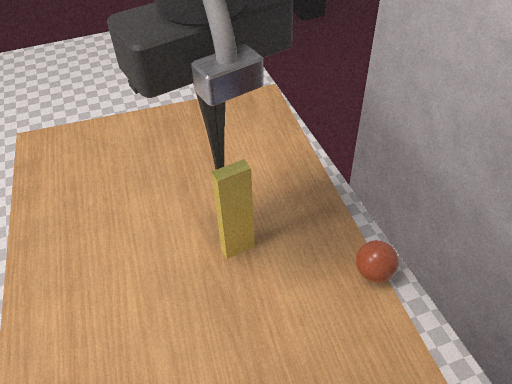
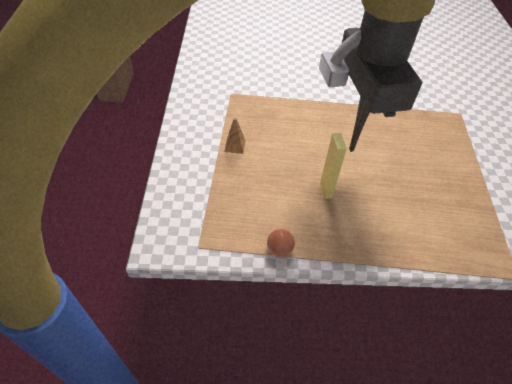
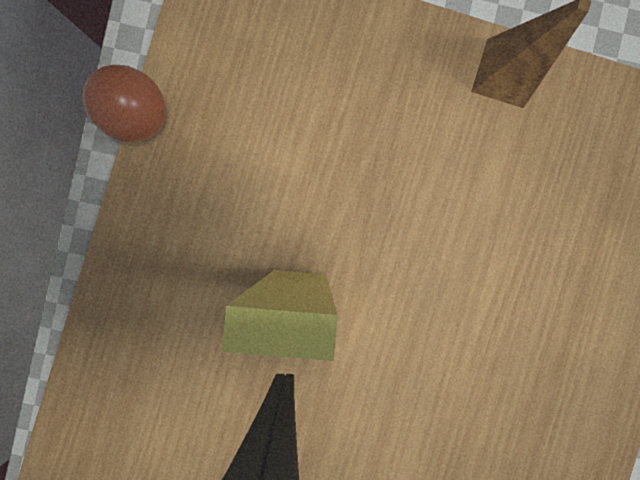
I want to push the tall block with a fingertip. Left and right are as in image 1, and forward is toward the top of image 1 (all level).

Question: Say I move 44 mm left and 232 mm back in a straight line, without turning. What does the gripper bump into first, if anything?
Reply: The tall block
